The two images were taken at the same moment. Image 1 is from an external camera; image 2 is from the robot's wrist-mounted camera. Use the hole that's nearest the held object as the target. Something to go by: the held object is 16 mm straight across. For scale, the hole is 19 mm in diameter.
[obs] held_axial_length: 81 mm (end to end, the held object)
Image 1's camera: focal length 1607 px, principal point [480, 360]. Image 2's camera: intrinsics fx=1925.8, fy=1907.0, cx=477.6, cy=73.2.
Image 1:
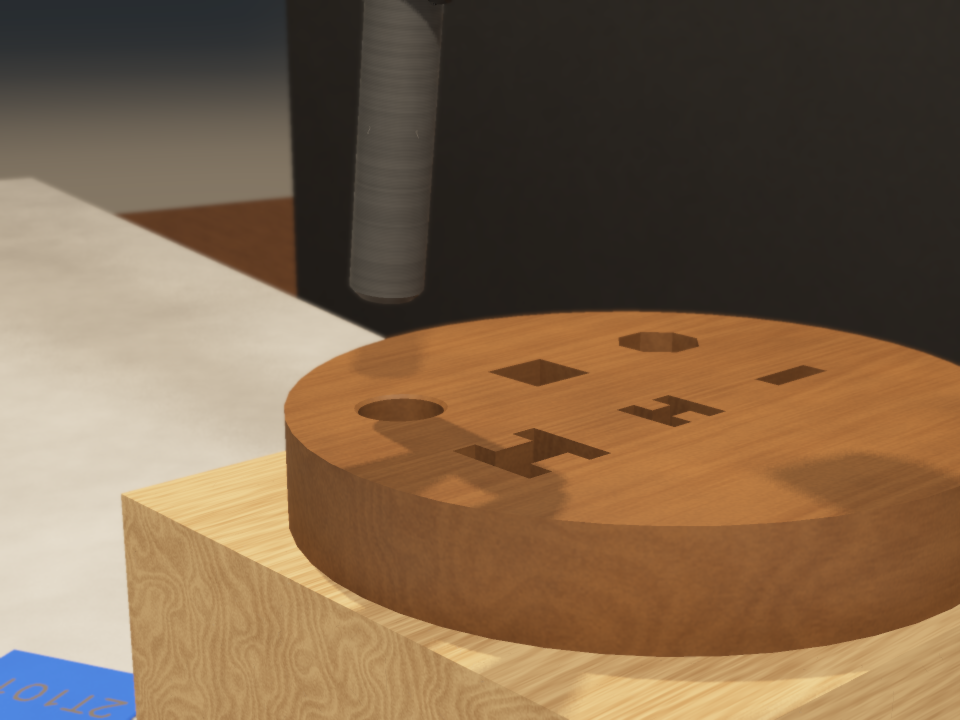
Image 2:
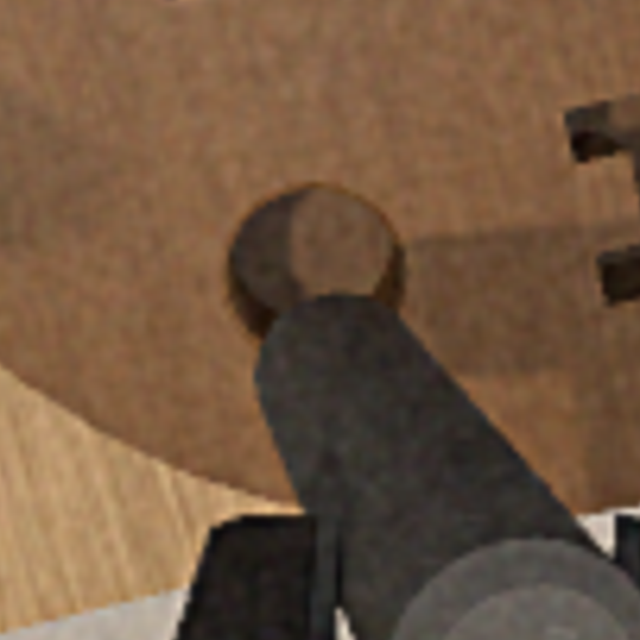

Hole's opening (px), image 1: [400, 407]
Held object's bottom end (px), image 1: [386, 295]
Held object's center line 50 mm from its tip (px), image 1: [400, 61]
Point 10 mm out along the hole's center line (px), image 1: [400, 363]
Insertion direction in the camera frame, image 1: [0.01, 0.96, 0.26]
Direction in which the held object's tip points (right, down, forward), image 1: [-0.08, 0.94, 0.34]
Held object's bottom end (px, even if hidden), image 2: [335, 370]
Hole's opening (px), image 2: [312, 275]
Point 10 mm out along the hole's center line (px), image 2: [313, 294]
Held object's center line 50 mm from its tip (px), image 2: [429, 523]
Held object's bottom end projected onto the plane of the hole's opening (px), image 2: [331, 309]
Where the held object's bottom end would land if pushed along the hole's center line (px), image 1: [388, 412]
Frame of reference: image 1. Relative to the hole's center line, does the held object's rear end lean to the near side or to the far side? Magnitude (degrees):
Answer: Near side, 5°
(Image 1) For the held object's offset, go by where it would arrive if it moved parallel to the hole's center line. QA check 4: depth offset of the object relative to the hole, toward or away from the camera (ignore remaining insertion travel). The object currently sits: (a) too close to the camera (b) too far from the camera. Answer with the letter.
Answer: a
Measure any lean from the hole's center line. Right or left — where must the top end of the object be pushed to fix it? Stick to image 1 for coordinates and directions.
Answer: It must be pushed to the left.
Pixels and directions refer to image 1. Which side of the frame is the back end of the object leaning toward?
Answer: Right
